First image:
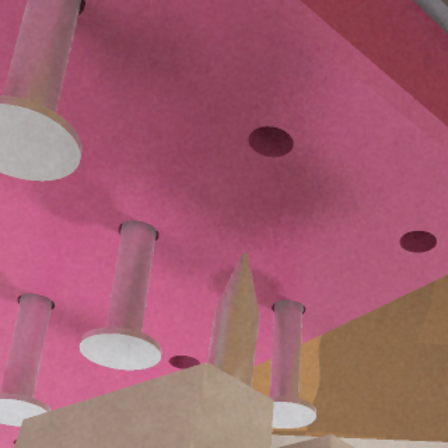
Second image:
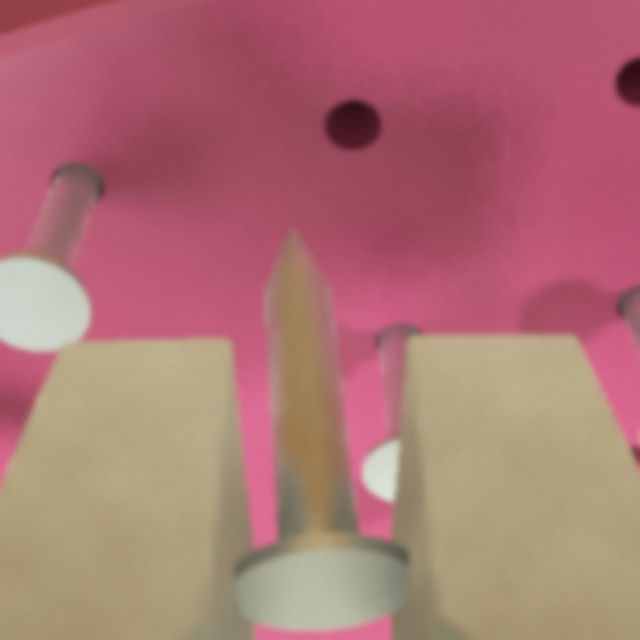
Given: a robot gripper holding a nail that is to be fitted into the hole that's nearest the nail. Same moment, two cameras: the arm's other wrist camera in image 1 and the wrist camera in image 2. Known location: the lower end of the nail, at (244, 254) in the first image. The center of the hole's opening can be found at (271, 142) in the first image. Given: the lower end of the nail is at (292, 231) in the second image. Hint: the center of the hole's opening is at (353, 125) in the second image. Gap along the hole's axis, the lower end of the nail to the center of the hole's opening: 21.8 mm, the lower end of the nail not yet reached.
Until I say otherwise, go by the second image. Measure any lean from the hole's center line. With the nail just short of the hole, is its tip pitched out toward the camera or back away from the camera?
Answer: Out toward the camera

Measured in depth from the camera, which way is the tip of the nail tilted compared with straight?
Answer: Toward the camera

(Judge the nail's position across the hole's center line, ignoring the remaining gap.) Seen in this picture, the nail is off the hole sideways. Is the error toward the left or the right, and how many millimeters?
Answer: Toward the left, 5.6 mm

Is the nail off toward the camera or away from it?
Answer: toward

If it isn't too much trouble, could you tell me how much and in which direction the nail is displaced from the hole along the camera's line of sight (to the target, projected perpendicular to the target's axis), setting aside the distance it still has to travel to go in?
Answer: 2.3 mm toward the camera

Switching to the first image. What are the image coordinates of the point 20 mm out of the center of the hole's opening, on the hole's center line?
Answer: (262, 271)

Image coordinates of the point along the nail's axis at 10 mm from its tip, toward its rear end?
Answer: (234, 336)

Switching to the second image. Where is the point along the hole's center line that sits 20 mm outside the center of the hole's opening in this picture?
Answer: (363, 240)

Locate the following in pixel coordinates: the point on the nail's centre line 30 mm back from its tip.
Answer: (322, 585)

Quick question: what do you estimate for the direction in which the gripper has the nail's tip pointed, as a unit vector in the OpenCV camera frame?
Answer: [-0.06, -0.78, 0.62]

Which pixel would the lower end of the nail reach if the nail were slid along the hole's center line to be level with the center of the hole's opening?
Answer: (294, 107)

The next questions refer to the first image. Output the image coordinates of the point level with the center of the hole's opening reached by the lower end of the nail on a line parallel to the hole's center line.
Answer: (256, 108)

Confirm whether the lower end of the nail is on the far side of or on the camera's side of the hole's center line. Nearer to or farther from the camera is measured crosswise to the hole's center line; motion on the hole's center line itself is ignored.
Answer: camera's side
